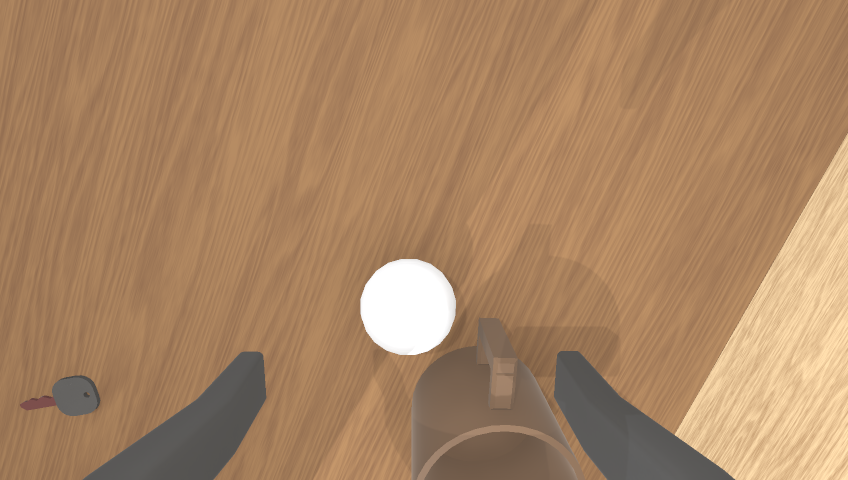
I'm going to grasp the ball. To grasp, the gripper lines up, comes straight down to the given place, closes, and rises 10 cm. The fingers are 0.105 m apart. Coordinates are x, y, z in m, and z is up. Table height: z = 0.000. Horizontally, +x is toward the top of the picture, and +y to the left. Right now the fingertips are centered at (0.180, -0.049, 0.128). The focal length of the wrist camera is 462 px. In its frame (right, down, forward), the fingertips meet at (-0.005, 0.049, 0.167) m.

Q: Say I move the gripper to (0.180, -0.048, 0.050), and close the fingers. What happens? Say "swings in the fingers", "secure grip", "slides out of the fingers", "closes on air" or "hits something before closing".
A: slides out of the fingers
